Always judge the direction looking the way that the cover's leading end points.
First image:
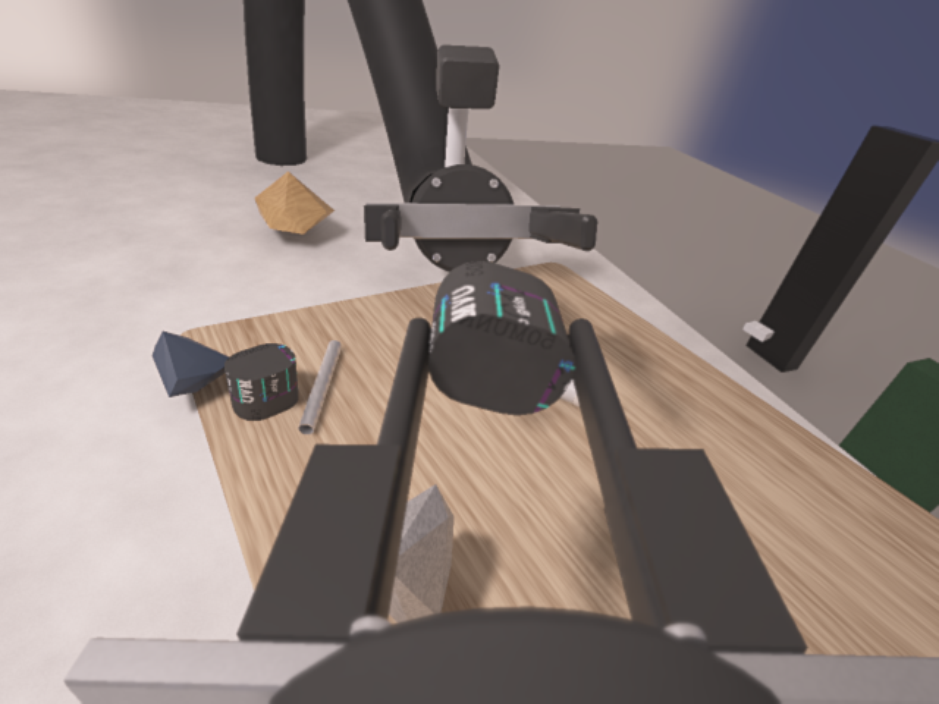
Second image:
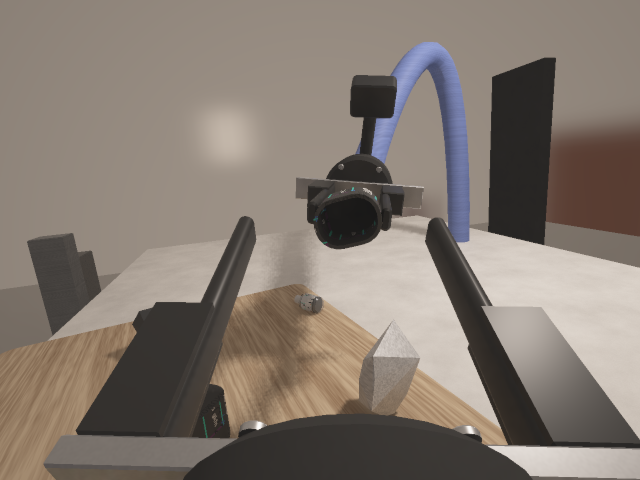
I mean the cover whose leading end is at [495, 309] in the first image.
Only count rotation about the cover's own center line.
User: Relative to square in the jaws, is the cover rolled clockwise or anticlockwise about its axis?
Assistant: Clockwise
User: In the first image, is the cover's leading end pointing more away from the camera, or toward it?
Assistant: Away
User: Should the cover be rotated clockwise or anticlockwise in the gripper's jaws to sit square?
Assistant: Anticlockwise
